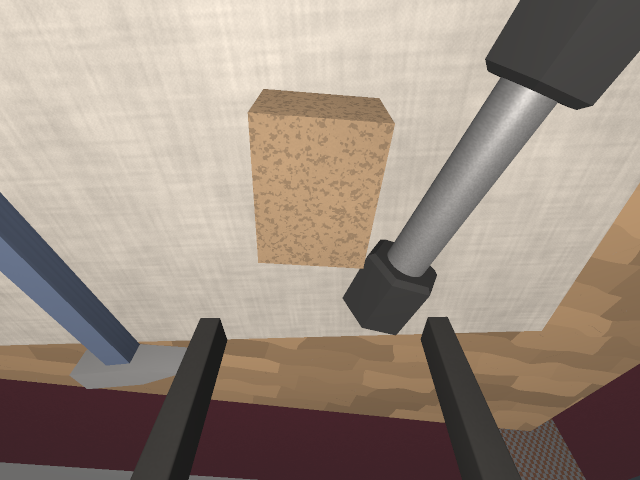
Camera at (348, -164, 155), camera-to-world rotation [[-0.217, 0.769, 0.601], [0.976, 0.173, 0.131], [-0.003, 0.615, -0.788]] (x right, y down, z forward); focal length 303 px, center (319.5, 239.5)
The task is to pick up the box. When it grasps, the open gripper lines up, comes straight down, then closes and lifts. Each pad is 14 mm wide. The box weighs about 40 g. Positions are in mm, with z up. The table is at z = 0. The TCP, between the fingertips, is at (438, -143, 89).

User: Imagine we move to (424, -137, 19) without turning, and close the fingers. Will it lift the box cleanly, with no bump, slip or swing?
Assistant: No

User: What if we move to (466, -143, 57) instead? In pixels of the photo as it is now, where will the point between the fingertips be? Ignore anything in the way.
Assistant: (310, 308)

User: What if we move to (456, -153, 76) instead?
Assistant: (290, 324)

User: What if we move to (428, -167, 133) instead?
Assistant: (226, 461)

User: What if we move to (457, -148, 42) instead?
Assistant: (305, 270)
